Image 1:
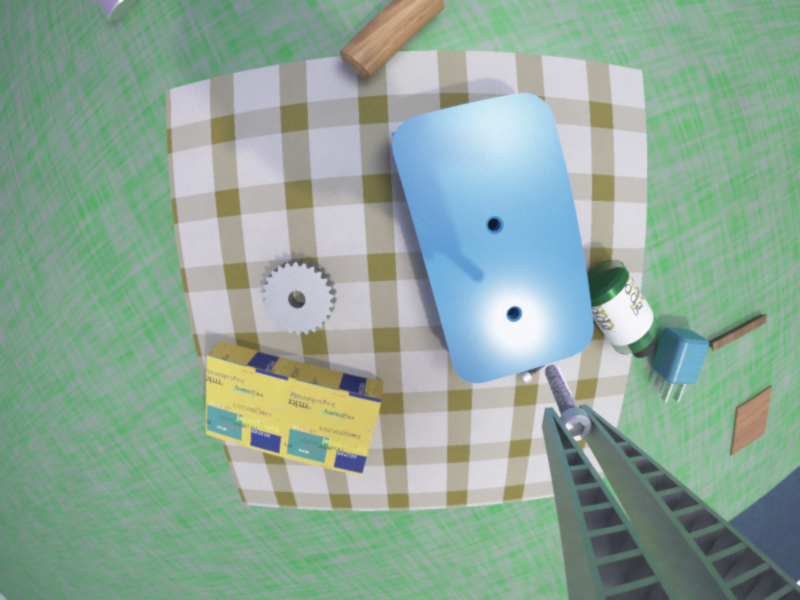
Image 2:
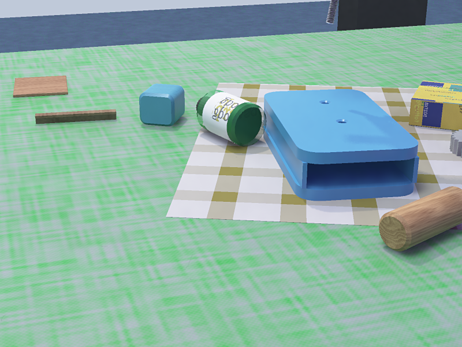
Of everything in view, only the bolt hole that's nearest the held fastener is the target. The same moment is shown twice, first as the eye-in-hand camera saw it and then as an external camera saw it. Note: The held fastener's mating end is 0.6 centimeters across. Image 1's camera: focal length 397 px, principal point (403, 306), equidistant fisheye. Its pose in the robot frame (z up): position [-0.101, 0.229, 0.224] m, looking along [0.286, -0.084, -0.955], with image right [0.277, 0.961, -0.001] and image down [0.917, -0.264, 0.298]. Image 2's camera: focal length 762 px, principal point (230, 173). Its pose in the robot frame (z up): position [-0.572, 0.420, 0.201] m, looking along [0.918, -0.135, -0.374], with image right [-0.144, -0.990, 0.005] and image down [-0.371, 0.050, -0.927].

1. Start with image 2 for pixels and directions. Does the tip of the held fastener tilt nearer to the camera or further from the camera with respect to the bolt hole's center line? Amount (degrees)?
Further, 2 deg
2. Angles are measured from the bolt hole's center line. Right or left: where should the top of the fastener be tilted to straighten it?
left
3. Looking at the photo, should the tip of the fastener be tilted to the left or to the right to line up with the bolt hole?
To the right.
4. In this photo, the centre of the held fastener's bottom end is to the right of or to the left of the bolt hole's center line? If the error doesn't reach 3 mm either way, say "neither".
neither
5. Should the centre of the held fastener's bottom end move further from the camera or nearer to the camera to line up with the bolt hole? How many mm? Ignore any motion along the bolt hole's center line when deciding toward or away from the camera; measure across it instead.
Nearer, 3 mm
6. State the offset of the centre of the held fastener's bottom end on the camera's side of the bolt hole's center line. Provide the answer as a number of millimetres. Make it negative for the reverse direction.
-3
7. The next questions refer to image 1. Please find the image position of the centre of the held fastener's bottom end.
(551, 370)
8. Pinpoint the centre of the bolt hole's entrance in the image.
(514, 314)
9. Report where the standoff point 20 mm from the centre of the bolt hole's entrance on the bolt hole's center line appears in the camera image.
(525, 327)
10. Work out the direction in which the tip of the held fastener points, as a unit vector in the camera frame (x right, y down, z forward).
[0.15, -0.27, 0.95]
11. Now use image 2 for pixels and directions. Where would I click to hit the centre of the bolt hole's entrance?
(325, 102)
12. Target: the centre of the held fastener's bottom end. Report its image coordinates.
(329, 22)
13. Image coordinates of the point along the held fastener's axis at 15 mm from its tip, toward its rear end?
(334, 2)
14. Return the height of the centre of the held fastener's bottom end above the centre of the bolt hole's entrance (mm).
60 mm
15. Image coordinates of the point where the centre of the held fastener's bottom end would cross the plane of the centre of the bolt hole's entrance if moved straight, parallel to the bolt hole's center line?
(325, 101)
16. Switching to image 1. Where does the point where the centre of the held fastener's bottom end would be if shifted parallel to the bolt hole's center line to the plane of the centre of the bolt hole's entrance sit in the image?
(513, 319)
